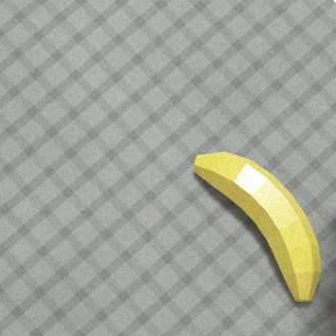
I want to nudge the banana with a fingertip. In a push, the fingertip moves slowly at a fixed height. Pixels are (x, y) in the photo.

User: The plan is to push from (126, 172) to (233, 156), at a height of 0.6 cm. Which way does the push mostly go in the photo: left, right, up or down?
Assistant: right

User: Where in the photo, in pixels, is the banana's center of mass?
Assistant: (268, 214)

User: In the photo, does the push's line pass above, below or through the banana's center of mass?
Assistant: Above it

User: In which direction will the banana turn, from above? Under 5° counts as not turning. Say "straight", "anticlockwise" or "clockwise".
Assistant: clockwise
